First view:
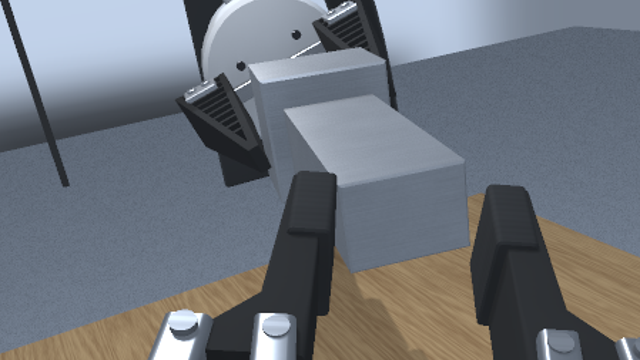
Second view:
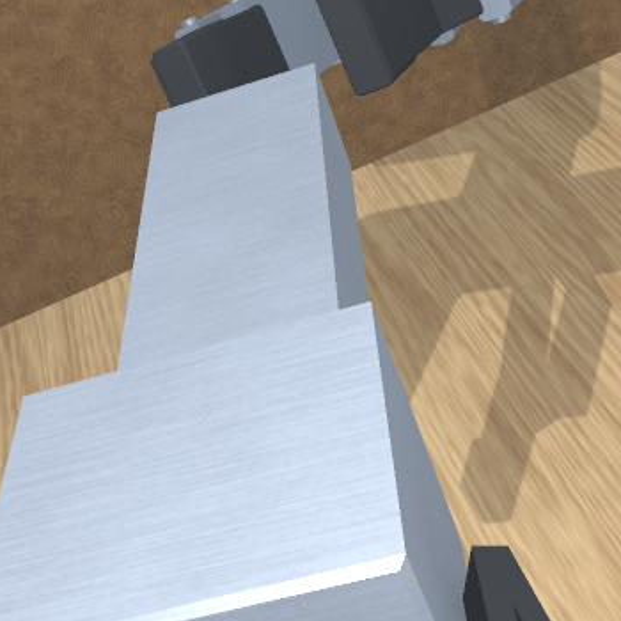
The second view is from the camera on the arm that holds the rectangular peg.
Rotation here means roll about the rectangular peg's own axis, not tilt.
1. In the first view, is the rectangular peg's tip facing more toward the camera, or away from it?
Toward
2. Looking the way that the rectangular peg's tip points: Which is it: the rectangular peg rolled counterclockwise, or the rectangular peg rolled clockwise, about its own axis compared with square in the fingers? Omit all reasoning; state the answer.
Counterclockwise
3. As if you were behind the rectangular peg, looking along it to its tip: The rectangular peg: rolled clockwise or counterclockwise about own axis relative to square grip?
Counterclockwise
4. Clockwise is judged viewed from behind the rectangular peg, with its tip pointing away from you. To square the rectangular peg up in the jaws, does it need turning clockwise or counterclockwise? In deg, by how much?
Clockwise, 20°
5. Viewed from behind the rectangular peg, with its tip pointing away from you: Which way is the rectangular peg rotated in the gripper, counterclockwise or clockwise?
Counterclockwise
